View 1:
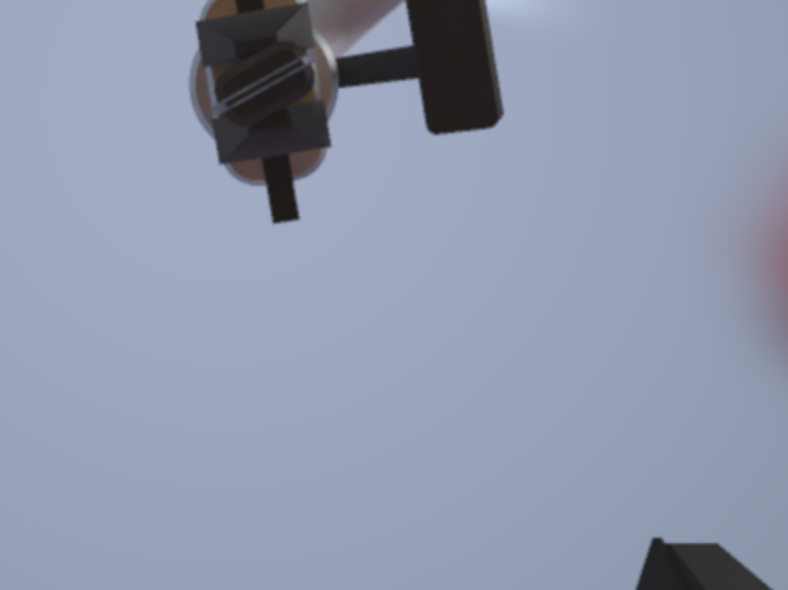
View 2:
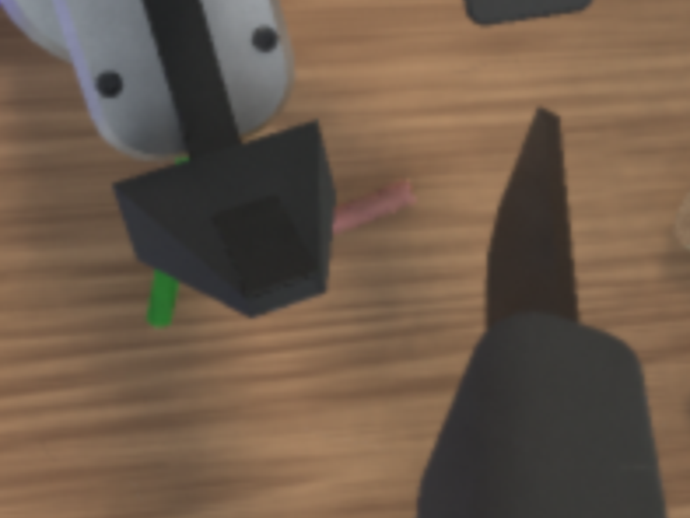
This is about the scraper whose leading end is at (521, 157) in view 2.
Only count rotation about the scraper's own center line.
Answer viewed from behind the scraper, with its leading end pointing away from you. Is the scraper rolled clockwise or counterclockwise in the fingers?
Clockwise
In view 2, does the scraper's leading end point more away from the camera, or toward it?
Away
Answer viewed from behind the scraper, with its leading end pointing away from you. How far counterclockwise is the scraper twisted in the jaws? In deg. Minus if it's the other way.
-19.7
